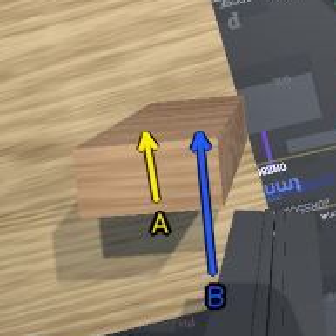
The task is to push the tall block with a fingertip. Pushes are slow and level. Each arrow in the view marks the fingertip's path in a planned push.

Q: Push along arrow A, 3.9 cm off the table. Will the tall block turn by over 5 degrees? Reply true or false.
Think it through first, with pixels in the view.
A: The push goes from (156, 199) to (145, 134).
In the view, it goes mostly up.
The center of mass is at (180, 143). Projected to the push's height, it's at (186, 135).
The push's line passes left of the center of mass.
Pushing up, left of the center of mass, turns it clockwise.
Answer: true
